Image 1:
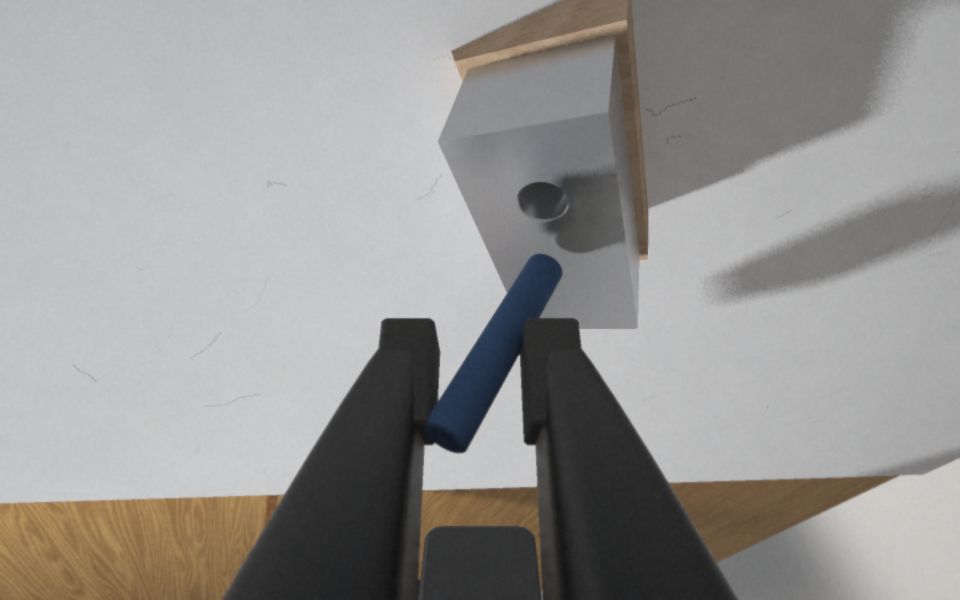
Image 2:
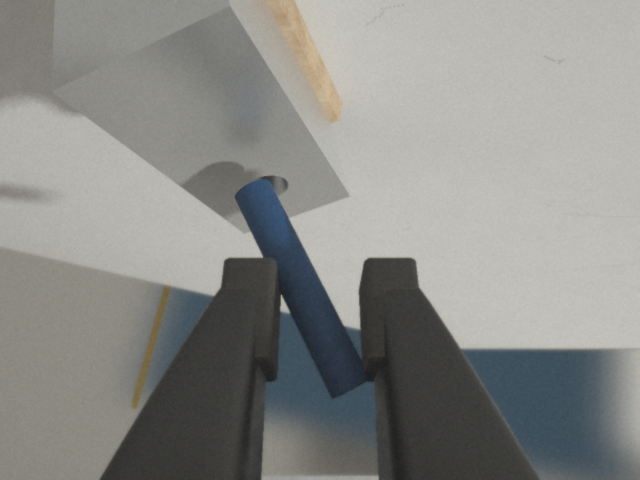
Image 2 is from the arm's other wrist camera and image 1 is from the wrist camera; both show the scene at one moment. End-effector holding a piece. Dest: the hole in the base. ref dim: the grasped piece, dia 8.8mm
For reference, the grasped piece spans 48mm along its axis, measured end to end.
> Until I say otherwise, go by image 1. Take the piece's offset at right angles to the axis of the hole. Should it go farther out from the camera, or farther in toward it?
Farther in toward the camera, 13 mm.
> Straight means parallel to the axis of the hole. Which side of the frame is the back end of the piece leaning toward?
Left
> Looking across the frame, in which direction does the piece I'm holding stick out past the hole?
To the right.
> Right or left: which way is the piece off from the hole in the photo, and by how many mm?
Right, 3 mm
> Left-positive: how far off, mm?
-3 mm
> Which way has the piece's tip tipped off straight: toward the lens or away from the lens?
Away from the lens, by 7°.
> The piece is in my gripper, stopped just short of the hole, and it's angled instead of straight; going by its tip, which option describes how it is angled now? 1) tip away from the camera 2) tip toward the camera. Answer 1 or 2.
1
